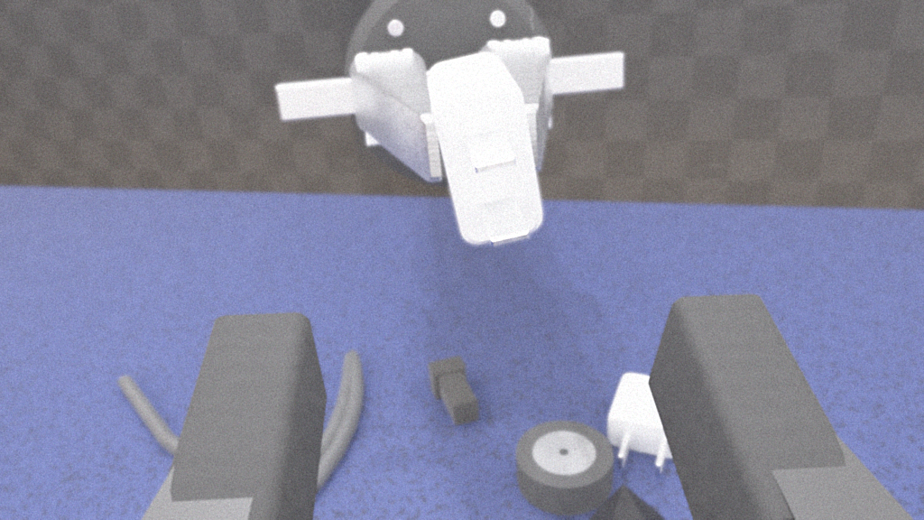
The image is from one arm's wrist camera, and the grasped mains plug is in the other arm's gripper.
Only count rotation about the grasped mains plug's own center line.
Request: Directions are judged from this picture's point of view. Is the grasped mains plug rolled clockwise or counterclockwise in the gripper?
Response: counterclockwise
